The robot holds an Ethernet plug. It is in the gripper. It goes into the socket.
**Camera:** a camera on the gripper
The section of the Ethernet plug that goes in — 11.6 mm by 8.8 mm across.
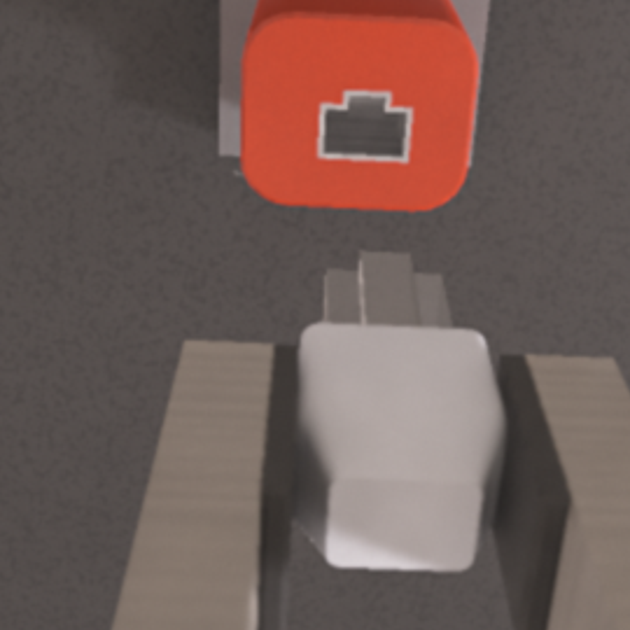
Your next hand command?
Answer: It's lined up and straight, so slide it straight in.

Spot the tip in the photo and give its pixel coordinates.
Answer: [381, 299]

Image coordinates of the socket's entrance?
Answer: [364, 133]

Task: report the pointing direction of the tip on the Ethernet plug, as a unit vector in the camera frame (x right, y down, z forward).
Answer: [-0.01, -0.40, 0.92]

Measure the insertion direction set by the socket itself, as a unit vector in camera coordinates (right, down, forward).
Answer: [-0.01, -0.40, 0.92]

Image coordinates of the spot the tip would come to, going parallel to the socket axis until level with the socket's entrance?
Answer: [365, 133]

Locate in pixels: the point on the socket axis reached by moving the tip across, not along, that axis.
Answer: [380, 299]
